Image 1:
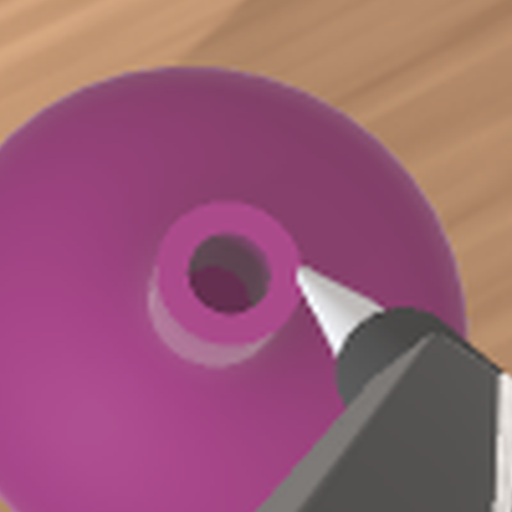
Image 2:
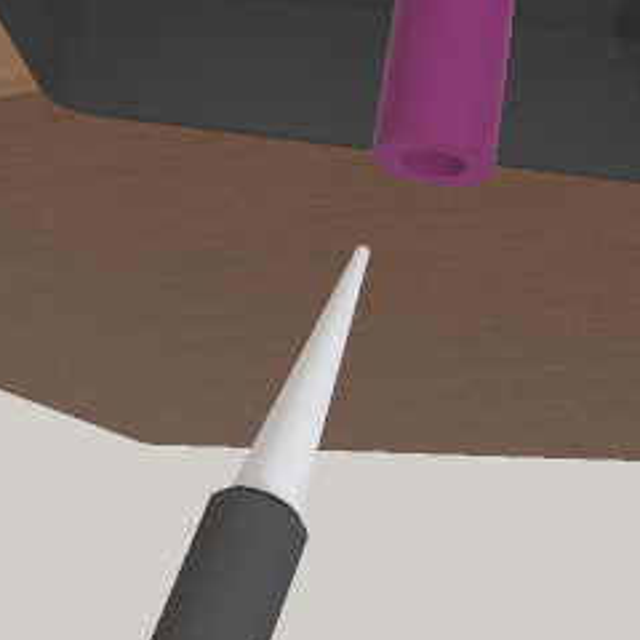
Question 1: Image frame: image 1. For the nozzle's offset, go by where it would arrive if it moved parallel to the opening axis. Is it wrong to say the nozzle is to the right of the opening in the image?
No

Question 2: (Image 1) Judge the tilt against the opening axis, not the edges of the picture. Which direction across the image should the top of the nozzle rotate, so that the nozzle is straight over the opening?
Left

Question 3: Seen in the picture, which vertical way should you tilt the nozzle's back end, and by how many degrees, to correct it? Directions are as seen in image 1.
Up, 18°
